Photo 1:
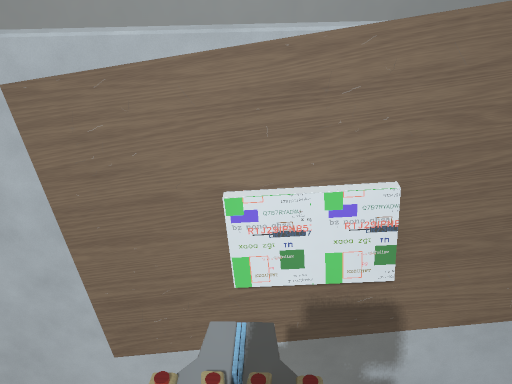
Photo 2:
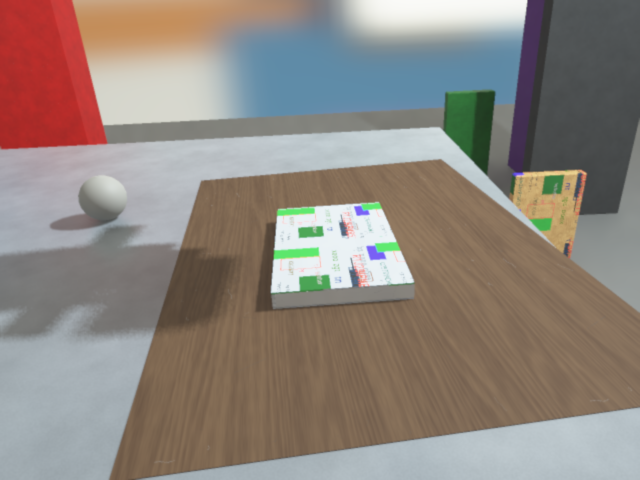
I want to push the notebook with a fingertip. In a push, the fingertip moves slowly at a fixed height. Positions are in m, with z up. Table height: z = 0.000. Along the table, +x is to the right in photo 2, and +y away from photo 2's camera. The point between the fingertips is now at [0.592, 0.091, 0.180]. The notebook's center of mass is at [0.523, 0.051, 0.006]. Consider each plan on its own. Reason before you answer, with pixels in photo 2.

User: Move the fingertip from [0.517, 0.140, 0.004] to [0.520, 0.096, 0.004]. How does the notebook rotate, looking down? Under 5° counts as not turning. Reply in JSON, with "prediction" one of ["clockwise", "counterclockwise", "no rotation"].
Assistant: Center of mass: [334, 246]
Path: [325, 203] to [329, 223]
Looking along the push, its line passes 0.001 m right of the center of mass.
That leaves almost no lever to turn it.
Answer: {"prediction": "no rotation"}

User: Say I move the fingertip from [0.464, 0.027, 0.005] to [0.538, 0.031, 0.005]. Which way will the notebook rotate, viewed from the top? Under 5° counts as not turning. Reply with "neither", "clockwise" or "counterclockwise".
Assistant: Center of mass: [334, 246]
Path: [246, 267] to [358, 259]
Looking along the push, its line passes 0.021 m right of the center of mass.
Pushing on the right turns it counterclockwise.
Answer: counterclockwise

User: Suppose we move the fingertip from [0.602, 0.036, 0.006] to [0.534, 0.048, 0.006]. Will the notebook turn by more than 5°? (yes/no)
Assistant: Center of mass: [334, 246]
Path: [454, 250] to [351, 247]
Looking along the push, its line passes 0.001 m left of the center of mass.
That leaves almost no lever to turn it.
Answer: no
